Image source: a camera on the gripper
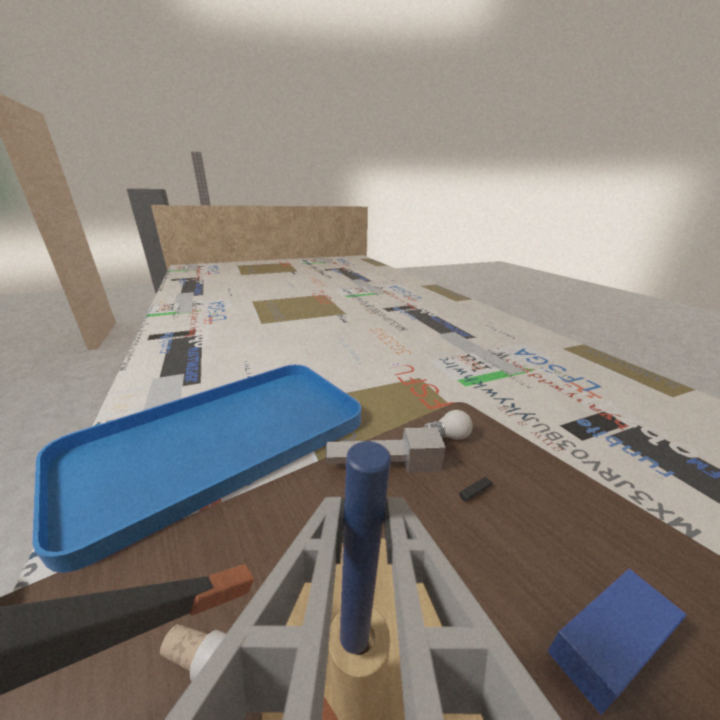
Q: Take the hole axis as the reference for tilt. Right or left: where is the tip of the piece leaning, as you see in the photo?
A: left
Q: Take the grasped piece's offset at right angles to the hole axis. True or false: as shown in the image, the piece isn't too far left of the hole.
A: False
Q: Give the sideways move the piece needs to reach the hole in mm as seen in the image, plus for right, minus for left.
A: +1.8 mm
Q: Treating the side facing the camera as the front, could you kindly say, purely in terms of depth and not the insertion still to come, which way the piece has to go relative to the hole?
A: Toward the back
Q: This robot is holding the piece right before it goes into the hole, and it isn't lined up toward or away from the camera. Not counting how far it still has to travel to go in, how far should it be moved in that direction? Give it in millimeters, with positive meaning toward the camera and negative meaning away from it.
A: -2.2 mm
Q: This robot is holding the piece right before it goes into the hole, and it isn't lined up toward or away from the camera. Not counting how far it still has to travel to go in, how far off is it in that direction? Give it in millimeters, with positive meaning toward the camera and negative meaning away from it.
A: +2.2 mm
